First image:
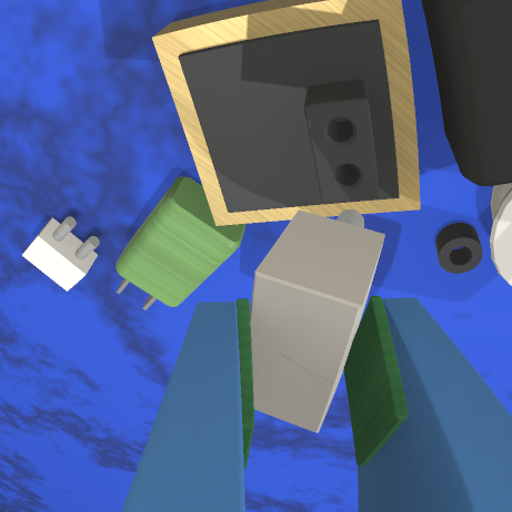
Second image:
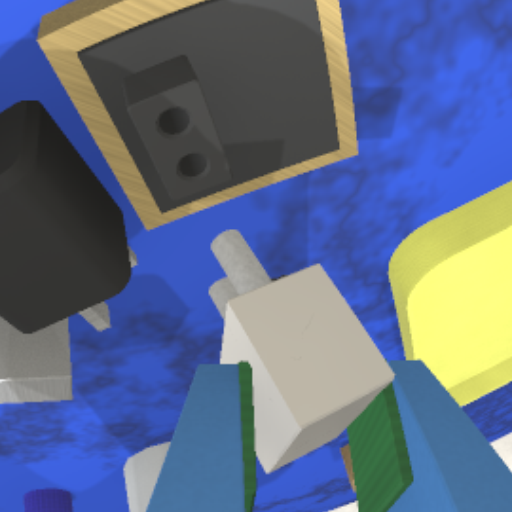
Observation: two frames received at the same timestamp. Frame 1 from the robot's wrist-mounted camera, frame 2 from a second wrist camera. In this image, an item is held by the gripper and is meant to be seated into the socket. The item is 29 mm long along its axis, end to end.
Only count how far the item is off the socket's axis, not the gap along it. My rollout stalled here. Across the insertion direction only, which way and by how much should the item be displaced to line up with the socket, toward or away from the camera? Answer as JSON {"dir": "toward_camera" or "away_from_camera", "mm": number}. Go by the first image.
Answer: {"dir": "toward_camera", "mm": 1}
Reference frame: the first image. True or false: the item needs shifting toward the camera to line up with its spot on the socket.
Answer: True
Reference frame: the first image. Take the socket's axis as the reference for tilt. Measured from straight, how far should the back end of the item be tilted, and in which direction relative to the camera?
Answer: 8.7°, away from the camera
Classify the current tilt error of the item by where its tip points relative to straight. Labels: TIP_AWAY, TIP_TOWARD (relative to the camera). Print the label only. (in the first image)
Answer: TIP_AWAY
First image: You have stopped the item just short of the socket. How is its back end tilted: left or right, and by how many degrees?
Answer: Left, 12.1°
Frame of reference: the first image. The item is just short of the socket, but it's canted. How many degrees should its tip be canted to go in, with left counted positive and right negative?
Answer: +12.1°
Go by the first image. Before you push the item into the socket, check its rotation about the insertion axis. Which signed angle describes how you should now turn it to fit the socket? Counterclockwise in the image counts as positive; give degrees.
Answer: +15.8°
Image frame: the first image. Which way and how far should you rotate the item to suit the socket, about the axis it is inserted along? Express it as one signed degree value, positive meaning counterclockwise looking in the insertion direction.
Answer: +15.8°
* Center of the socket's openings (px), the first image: (344, 154)
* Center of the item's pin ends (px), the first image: (344, 250)
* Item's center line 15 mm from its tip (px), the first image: (321, 300)
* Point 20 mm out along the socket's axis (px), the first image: (343, 202)
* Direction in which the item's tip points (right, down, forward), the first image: [0.48, -0.48, 0.73]
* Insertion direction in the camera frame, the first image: [0.27, -0.63, 0.73]
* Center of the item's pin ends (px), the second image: (223, 265)
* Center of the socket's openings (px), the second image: (184, 145)
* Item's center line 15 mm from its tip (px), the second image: (271, 345)
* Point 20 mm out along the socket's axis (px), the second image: (206, 208)
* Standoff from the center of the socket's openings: 34 mm
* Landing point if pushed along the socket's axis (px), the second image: (182, 143)
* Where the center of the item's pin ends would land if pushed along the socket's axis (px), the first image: (345, 157)
